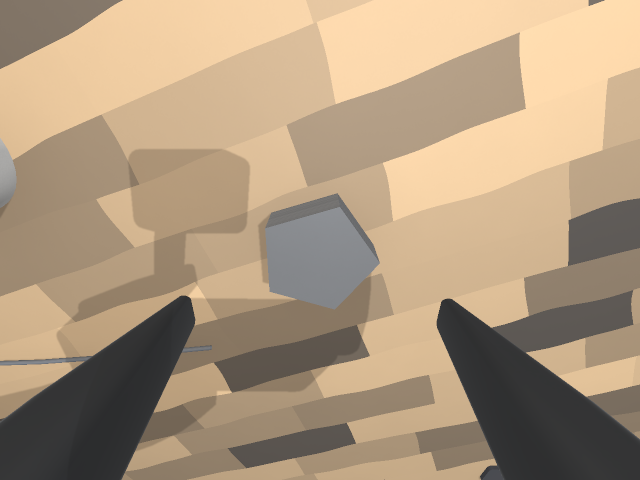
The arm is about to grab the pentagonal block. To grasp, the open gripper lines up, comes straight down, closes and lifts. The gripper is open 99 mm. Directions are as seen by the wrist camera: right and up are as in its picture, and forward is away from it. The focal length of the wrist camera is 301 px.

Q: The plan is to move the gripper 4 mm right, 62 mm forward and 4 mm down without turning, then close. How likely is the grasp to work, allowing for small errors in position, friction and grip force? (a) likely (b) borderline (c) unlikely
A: b
